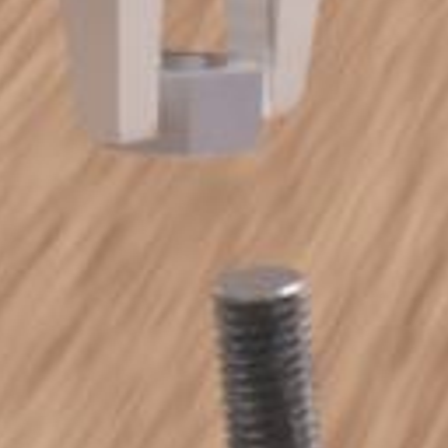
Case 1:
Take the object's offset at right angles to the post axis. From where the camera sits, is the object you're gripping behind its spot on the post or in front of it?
Behind

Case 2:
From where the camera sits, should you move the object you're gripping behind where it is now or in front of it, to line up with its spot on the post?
In front

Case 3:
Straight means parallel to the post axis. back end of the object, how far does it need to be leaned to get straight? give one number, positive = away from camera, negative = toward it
-8°

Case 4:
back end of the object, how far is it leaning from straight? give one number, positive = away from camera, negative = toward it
+8°

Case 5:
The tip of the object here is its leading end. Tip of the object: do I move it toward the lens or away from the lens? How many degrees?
Away from the lens, 8°

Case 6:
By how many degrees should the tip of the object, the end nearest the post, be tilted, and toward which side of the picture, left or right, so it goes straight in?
6° to the right

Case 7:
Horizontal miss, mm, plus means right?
-5.6 mm
